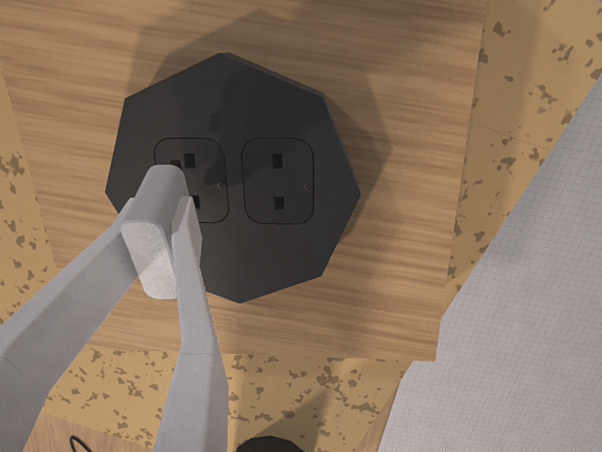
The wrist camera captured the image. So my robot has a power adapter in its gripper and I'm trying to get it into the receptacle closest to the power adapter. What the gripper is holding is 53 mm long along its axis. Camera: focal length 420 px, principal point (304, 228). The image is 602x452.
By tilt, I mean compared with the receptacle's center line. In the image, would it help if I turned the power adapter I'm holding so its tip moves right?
Yes
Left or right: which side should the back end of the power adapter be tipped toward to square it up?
Left
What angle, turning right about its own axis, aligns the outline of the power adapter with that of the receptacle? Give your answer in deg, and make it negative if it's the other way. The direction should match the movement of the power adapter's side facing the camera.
0
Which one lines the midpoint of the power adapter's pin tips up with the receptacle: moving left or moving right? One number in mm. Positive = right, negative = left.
0
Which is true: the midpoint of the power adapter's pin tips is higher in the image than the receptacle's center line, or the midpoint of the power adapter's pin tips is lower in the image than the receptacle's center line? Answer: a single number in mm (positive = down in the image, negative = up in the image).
-3
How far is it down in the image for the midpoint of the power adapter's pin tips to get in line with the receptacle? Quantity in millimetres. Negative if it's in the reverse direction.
3
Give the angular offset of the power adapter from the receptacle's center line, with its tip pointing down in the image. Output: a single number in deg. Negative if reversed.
-17
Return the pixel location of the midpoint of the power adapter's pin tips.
(182, 185)
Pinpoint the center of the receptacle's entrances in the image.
(192, 182)
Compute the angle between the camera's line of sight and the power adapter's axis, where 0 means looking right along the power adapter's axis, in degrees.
37°
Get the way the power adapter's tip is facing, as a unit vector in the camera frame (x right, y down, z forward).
[-0.01, -0.65, 0.76]
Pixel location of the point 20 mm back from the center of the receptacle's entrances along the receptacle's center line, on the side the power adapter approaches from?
(179, 194)
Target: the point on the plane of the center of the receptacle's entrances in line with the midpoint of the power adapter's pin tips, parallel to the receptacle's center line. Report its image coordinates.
(191, 176)
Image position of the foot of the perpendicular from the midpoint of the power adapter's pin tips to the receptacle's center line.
(182, 191)
